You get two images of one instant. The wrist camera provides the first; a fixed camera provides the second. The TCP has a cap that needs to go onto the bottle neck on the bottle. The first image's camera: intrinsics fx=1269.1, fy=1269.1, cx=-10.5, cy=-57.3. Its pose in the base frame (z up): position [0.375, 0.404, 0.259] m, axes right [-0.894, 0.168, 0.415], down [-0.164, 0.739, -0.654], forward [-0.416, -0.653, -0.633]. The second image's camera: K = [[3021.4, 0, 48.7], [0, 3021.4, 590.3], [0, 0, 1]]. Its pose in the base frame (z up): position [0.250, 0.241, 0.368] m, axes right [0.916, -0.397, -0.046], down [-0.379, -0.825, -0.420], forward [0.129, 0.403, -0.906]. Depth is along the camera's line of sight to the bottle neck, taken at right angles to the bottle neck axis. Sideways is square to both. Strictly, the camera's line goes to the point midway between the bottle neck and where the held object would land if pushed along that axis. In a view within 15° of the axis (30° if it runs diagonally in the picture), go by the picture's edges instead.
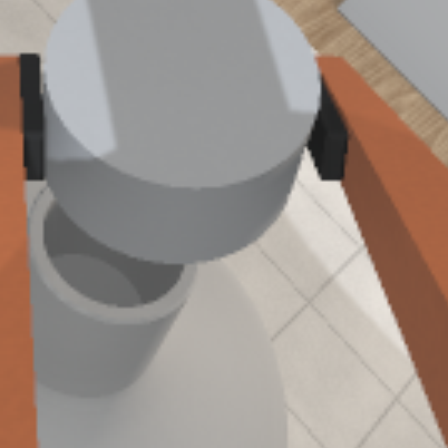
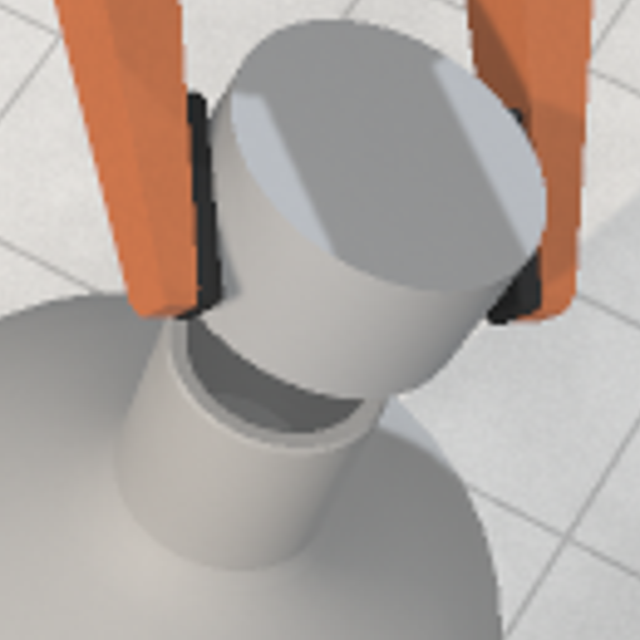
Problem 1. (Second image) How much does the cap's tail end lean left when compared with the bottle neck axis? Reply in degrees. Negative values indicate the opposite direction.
-7
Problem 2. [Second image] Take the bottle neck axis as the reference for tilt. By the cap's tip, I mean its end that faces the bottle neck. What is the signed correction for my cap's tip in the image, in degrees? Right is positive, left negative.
7°
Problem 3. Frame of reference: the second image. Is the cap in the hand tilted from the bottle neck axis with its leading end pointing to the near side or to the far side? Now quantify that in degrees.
Near side, 6°
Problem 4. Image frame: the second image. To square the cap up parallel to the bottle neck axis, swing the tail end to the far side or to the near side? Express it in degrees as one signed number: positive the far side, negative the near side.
-6
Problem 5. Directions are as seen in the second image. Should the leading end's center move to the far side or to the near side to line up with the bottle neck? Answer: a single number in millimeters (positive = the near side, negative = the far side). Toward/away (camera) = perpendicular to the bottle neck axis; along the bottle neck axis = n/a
-3
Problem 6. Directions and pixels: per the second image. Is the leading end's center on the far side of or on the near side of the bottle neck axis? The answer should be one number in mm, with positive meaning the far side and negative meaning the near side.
-3
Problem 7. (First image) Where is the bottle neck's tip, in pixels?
(114,239)
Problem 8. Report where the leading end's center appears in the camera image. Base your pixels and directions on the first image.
(166,151)
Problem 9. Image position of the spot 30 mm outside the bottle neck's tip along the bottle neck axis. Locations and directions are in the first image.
(194,62)
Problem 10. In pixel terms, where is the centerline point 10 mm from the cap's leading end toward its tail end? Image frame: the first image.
(177,89)
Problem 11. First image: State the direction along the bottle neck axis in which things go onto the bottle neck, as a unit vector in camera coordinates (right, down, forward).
[-0.16, 0.67, 0.72]
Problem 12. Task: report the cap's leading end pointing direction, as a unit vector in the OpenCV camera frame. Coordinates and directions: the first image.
[0.00, 0.68, 0.74]
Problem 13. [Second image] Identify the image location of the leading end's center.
(313,265)
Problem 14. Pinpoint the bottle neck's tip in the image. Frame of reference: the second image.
(280,352)
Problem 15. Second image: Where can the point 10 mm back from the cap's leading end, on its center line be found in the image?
(372,179)
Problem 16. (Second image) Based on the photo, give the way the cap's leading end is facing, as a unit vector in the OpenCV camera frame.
[-0.35, 0.52, 0.78]
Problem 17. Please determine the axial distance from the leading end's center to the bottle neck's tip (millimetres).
14 mm
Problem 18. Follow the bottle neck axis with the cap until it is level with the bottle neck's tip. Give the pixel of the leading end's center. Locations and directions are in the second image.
(263,373)
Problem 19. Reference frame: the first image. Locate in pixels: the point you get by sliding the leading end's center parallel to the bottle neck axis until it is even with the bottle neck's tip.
(131,225)
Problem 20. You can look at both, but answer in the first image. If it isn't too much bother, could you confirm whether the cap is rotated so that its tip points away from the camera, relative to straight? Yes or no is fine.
Yes
